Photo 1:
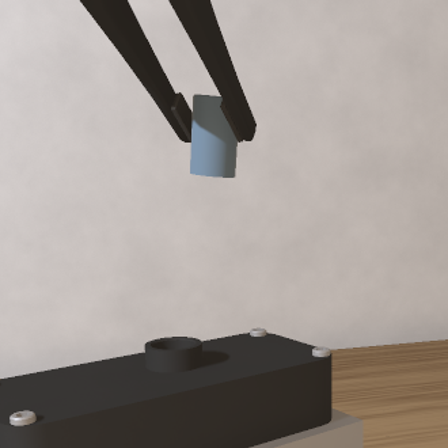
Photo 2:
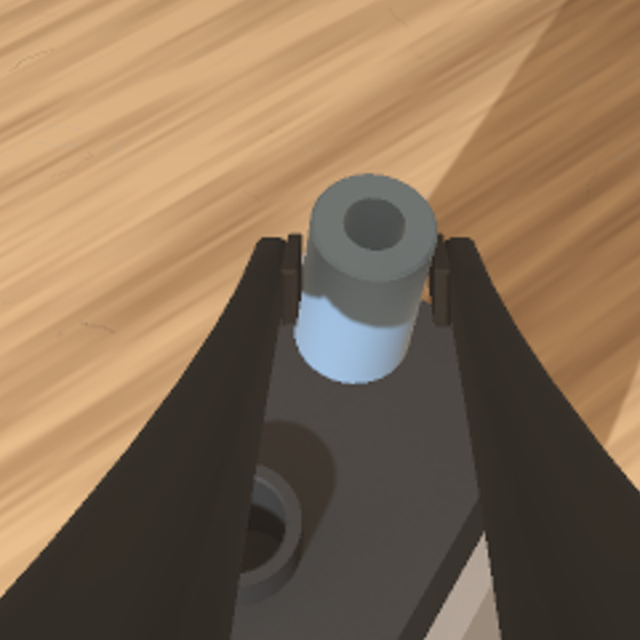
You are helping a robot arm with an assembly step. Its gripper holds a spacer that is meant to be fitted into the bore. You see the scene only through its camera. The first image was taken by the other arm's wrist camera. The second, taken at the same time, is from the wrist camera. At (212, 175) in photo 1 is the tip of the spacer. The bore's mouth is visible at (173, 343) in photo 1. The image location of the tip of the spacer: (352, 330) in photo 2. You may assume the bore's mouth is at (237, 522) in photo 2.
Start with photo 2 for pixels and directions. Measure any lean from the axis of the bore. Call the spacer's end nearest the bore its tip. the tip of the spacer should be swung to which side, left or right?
right
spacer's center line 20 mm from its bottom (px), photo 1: (216, 107)
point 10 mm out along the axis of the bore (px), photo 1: (171, 314)
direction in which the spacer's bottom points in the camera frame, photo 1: [-0.09, 0.94, 0.32]
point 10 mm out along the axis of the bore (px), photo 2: (232, 494)
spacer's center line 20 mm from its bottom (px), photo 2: (371, 238)
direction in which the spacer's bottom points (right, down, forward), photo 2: [-0.11, 0.65, 0.75]
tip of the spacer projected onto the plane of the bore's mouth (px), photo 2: (354, 517)
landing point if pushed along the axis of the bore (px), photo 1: (220, 347)

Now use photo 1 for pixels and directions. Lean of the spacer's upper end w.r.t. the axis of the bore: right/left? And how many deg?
right, 5.7 degrees

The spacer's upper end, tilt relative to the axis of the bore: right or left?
right
